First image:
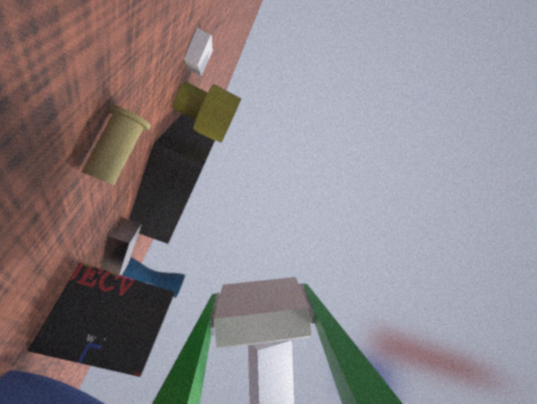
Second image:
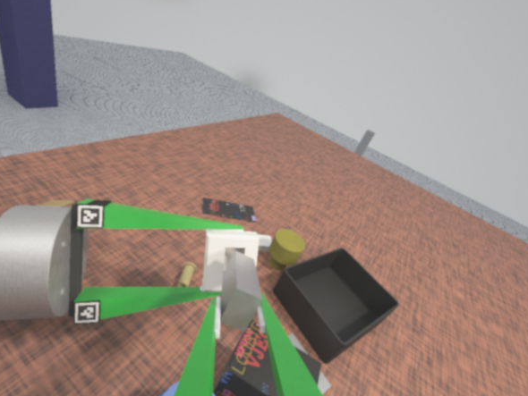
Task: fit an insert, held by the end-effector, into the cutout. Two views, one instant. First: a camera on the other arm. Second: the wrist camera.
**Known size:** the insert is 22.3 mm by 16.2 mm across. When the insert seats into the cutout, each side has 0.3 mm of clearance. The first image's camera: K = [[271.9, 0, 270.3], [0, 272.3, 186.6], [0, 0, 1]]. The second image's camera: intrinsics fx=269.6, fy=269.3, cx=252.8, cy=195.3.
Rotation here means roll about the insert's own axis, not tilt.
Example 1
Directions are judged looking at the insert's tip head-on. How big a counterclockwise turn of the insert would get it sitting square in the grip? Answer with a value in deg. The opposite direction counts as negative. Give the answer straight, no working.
-31
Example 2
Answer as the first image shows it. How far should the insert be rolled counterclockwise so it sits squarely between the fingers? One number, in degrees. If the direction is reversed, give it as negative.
-31
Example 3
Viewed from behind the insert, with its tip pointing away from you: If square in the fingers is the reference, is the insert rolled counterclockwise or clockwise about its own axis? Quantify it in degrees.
31° clockwise
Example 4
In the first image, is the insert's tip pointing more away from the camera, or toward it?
Toward
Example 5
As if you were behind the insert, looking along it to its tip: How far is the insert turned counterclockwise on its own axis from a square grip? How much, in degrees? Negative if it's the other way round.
-31
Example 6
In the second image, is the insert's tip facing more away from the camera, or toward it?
Away
